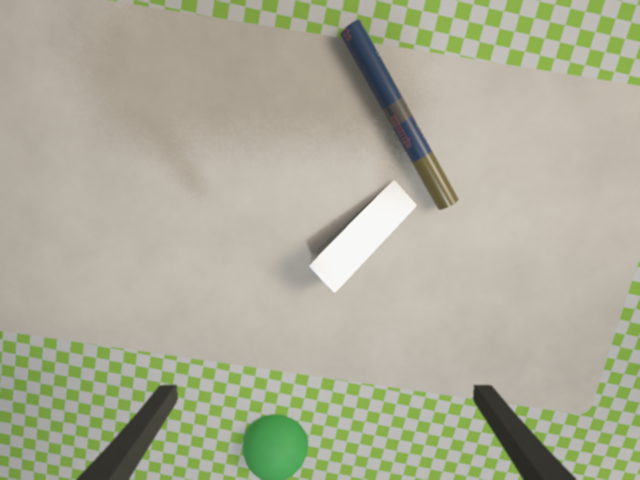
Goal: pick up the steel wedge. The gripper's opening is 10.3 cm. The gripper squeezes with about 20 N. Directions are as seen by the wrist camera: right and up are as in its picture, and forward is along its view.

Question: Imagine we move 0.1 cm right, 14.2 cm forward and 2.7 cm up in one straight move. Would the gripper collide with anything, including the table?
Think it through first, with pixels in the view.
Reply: Path of the gripper's tip: (324, 391) to (324, 275)
Height above the table: 16.4 cm to 2.0 cm
Nothing is in the way.
Answer: No.

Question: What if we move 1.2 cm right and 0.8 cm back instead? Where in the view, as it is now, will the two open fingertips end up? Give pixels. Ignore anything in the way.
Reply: (204, 401) and (518, 401)

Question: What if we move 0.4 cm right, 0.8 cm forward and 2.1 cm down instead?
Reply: (196, 439) and (475, 439)
